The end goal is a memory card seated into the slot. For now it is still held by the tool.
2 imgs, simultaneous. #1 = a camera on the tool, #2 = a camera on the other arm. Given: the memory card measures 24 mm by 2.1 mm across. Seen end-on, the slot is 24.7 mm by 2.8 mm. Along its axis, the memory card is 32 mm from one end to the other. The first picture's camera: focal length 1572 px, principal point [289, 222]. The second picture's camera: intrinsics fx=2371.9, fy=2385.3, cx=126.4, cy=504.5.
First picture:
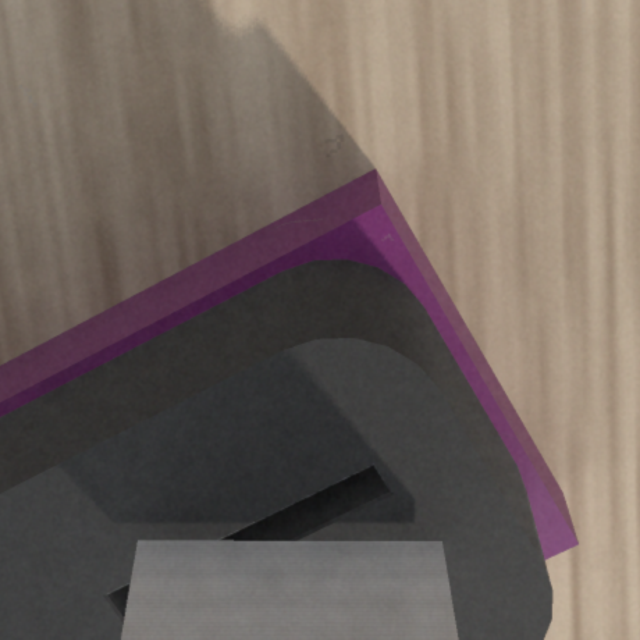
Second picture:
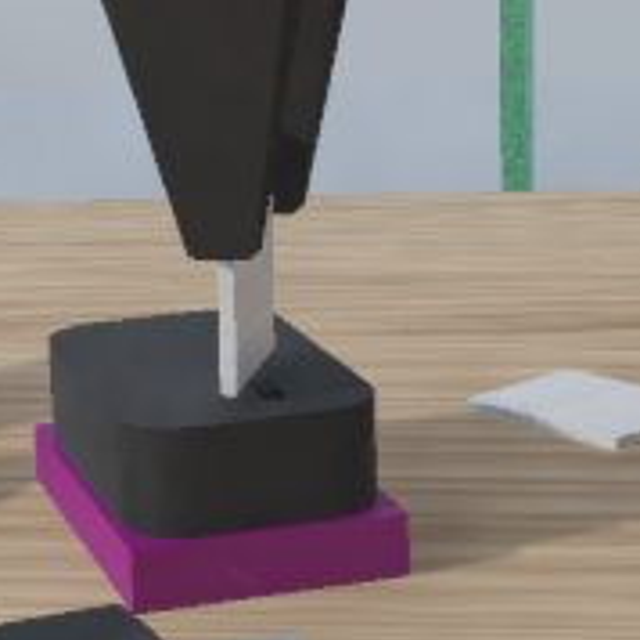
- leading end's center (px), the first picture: [289, 551]
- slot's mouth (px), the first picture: [246, 545]
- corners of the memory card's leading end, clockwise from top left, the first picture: [137, 539], [441, 539], [441, 562], [138, 562]
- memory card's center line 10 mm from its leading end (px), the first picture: [289, 625]
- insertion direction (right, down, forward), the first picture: [0.00, -0.37, 0.93]
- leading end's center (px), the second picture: [248, 372]
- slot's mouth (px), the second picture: [250, 376]
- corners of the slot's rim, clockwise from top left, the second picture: [216, 355], [235, 353], [287, 397], [267, 400]
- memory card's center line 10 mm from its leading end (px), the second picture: [247, 300]
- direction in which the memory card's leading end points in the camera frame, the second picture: [0.03, 0.95, 0.32]
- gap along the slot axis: 2 mm
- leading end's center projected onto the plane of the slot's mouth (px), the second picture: [248, 383]
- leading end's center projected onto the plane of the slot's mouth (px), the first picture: [289, 539]

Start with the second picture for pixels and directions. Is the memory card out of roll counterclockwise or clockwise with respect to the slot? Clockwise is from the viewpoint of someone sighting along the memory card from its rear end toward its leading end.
clockwise

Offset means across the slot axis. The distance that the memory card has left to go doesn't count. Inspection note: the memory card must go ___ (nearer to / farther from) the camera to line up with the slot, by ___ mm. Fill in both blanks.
Farther from, 4 mm
